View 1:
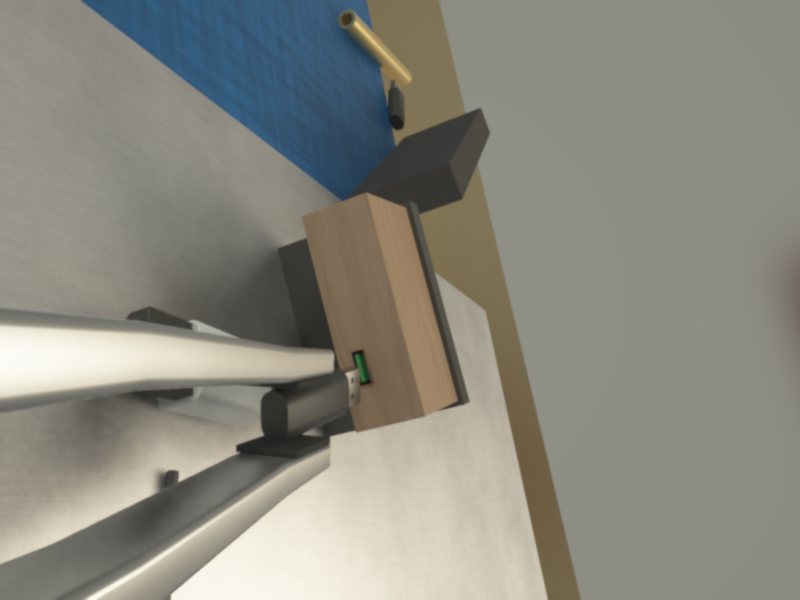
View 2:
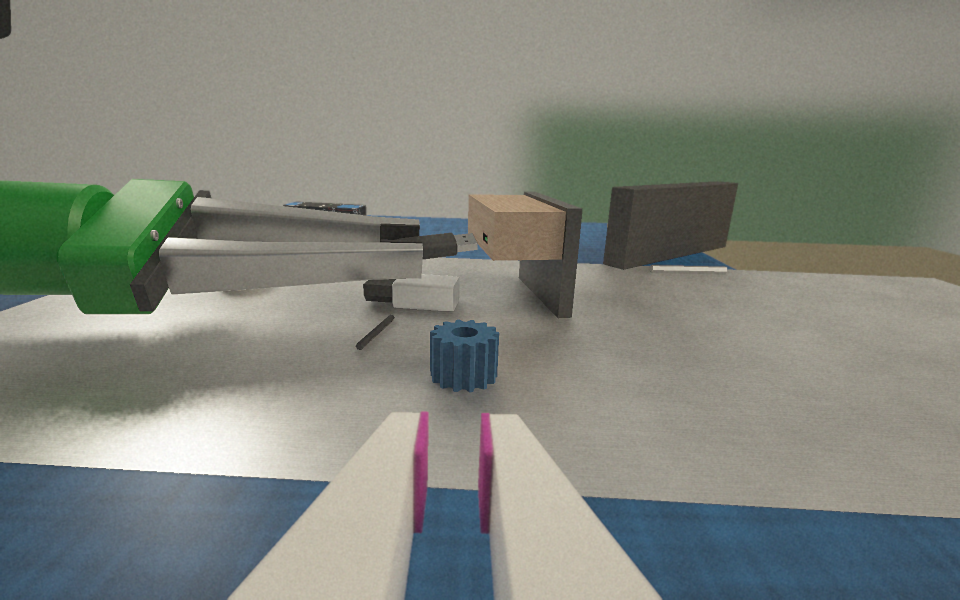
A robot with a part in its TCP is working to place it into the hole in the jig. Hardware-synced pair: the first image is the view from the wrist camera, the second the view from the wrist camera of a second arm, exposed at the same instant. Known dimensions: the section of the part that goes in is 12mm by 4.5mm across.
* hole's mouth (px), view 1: x=361, y=367
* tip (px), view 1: x=354, y=384
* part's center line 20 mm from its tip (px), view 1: x=323, y=397
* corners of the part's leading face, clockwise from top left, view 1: x=348, y=366, x=360, y=367, x=360, y=402, x=348, y=401
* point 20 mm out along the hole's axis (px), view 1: x=335, y=373
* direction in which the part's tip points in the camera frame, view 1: [0.42, -0.08, 0.91]
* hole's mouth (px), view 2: x=485, y=238
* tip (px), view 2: x=475, y=241
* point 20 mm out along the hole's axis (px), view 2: x=451, y=238
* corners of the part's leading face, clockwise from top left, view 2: x=472, y=232, x=477, y=243, x=477, y=250, x=472, y=239
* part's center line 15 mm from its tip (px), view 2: x=449, y=244
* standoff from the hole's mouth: 7.0 mm
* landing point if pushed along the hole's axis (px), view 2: x=487, y=241
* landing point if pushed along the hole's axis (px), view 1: x=362, y=382
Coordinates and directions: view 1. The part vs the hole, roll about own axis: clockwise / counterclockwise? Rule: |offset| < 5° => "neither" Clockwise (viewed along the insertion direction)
clockwise
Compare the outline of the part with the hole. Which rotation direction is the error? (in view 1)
Clockwise
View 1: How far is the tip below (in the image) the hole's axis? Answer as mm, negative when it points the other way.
5.0
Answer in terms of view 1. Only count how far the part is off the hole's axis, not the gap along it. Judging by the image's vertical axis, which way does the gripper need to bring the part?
Up
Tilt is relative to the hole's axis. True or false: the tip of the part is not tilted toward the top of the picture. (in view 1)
False
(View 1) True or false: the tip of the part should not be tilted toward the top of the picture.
True
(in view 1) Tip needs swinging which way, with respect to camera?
Away from the camera.
